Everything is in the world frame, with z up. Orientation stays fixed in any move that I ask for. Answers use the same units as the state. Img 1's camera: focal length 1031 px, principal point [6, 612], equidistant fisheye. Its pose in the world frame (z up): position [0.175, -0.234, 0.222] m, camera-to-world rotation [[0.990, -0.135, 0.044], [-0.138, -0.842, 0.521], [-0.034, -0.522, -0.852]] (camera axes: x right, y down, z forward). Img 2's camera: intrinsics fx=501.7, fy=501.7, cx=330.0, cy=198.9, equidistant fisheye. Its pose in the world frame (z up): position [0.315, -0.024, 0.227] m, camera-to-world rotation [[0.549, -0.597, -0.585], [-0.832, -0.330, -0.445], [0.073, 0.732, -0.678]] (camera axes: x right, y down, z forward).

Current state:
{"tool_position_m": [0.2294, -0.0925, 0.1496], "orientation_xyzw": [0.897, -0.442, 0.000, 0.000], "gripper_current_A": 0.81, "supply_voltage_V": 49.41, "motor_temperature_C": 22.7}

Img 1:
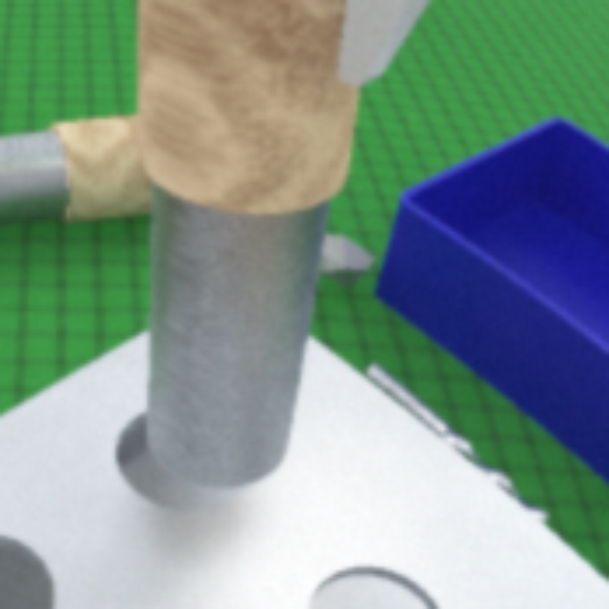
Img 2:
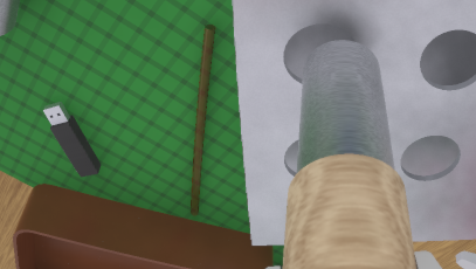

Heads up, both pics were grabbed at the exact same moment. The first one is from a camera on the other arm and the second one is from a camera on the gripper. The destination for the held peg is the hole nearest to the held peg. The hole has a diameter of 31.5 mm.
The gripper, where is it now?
[0.2294, -0.0925, 0.1496]

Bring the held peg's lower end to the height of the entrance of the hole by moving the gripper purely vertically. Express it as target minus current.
[0.0000, 0.0000, -0.0116]
